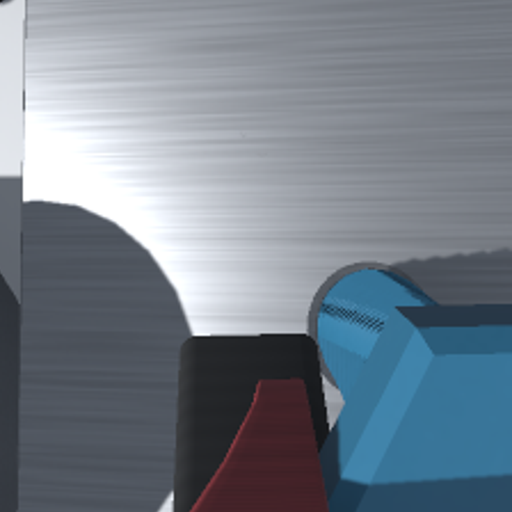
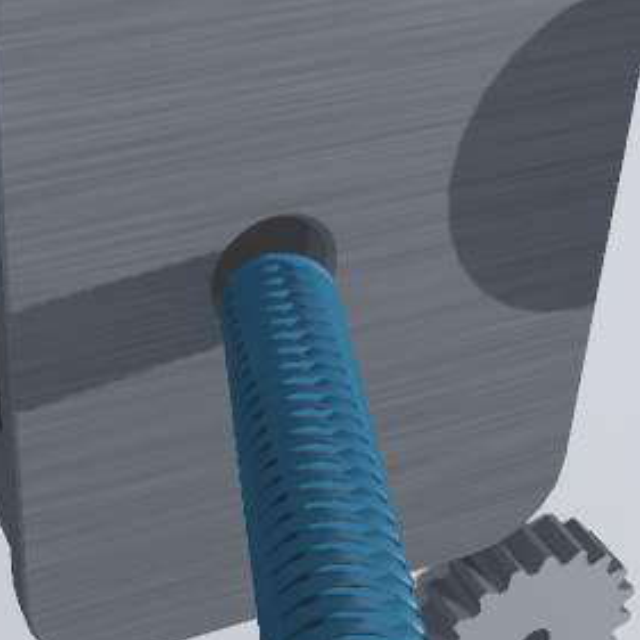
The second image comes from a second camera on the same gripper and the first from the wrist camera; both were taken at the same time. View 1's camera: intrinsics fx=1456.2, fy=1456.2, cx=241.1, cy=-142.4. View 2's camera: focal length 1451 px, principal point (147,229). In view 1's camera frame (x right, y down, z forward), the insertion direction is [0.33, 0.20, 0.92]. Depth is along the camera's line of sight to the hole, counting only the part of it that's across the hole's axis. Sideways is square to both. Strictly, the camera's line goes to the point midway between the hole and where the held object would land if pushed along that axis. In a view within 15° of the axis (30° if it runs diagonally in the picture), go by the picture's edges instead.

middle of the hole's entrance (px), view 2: (274,274)
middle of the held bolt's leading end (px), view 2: (278,300)

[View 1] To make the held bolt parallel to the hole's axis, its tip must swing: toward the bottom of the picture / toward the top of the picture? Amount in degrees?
8° down

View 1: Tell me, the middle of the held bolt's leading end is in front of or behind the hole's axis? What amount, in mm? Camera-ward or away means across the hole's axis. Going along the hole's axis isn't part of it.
1.3 mm in front
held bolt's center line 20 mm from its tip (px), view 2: (302,425)
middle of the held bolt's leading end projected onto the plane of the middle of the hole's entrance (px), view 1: (380,323)
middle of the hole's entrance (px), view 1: (371,331)

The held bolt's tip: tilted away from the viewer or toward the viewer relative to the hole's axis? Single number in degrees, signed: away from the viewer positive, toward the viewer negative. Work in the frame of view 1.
18
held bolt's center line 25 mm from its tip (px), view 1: (403,362)
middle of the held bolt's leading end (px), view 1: (373,326)
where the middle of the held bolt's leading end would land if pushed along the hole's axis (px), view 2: (264,283)
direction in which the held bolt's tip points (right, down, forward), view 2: [-0.02, -0.50, 0.87]
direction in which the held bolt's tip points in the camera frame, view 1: [-0.01, 0.19, 0.98]
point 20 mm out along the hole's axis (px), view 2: (371,389)
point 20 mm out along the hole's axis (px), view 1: (318,352)
